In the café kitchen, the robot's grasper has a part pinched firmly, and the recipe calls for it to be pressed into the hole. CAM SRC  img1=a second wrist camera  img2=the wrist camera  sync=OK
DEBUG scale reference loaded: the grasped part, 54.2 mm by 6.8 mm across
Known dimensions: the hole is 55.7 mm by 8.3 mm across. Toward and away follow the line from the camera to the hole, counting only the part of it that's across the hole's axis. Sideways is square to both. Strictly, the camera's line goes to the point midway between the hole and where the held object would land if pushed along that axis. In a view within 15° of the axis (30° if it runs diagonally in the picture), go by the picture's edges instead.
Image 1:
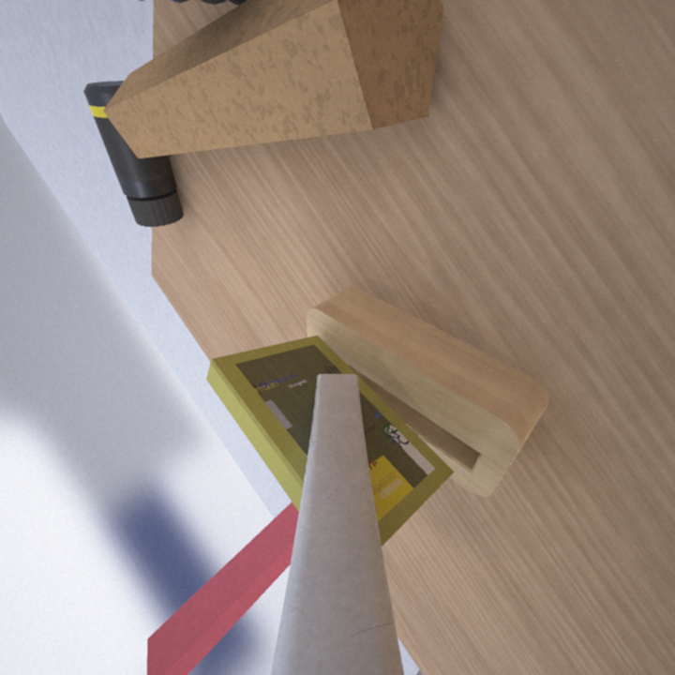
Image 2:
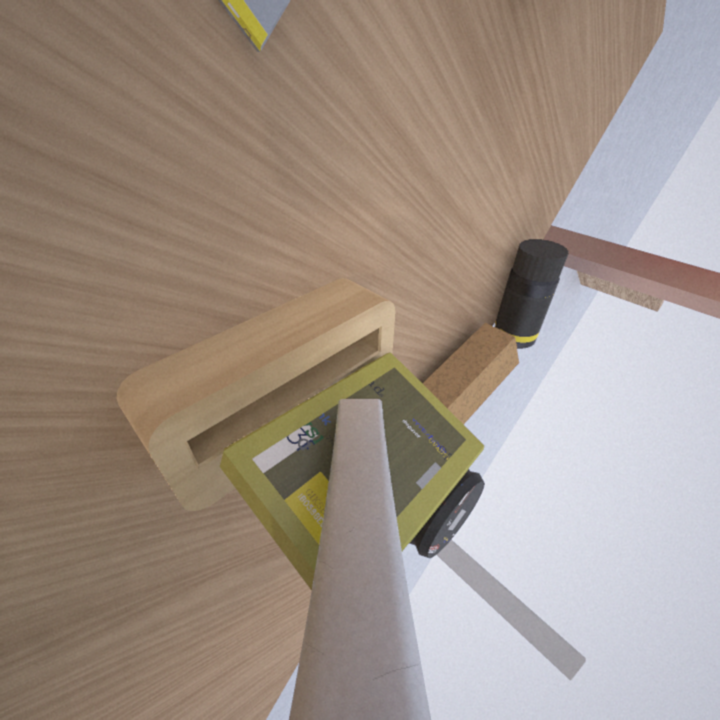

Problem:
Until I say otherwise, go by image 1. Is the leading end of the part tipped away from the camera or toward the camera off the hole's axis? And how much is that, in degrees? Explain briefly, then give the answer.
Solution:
If it were straight, the part would be seen about 59° from end-on
It's seen about 42° from end-on
Its tail end leans 59 - 42 = 17° toward the camera, so its leading end points away from the camera
Answer: away, 17°
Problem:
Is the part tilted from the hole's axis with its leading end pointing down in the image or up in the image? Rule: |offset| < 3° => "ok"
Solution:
down
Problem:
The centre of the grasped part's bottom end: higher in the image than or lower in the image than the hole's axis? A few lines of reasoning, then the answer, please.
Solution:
Leading end at (373, 402), hole at (386, 402)
Gap along the axis ≈ 3.9 mm
Pushed straight in, it lands at (382, 394)
Its miss has a component of 8.5 px up in the image
Scale that way ≈ 3.51 px/mm
Offset = 8.5 / 3.51 = 2.4 mm
Answer: higher
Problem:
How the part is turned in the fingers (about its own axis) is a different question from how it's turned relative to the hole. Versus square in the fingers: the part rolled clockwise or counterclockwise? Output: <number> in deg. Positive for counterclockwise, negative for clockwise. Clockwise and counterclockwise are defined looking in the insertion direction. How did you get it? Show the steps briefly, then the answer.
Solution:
Across its leading end, its midline runs from (316, 344) to (446, 476)
Square in the fingers, that would run from (312, 356) to (455, 463)
So it's rolled about 10° clockwise
Answer: -10
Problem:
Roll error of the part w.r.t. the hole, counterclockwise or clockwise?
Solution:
clockwise
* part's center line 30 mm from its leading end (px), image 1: (293, 442)
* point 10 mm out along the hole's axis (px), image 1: (364, 422)
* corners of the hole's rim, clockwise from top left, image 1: (320, 346), (479, 454), (470, 471), (320, 364)
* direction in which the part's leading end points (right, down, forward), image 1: [0.67, -0.16, 0.72]
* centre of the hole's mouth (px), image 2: (301, 388)
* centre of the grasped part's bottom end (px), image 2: (318, 397)
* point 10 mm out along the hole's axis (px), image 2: (328, 410)
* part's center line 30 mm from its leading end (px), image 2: (403, 493)
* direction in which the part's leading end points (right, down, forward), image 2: [-0.67, -0.69, 0.27]
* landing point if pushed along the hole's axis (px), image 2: (308, 389)
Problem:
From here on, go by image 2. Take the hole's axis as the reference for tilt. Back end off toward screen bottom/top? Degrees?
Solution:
Toward screen bottom, 8°
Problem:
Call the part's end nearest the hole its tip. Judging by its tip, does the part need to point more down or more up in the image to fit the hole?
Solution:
down
